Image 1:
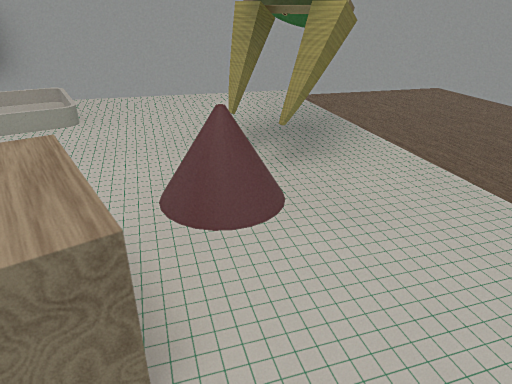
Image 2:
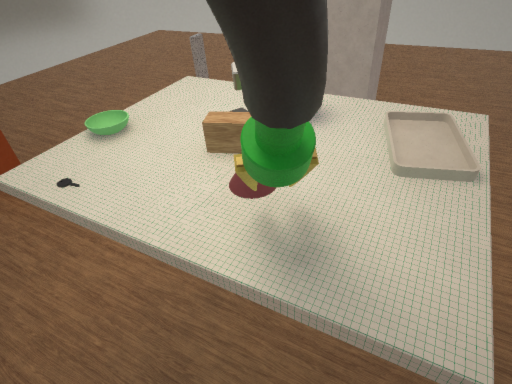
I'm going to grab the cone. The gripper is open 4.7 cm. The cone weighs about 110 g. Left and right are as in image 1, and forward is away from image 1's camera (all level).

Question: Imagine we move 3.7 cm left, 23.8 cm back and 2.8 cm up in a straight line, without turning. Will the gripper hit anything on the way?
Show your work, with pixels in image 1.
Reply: Path of the gripper's tip: [255, 118] to [17, 346]
Height above the table: 3.5 cm to 6.3 cm
After 7.2 cm, a finger hits the cone at [210, 129].
Answer: Yes
